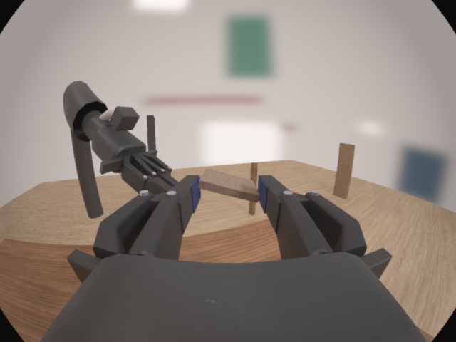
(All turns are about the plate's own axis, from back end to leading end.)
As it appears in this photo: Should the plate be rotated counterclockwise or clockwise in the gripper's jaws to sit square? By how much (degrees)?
15 degrees counterclockwise

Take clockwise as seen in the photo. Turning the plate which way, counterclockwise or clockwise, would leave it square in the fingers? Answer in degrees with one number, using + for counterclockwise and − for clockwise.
15

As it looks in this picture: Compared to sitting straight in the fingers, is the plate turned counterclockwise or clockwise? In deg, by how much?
15 degrees clockwise

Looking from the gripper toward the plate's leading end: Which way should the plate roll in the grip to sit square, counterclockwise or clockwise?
counterclockwise
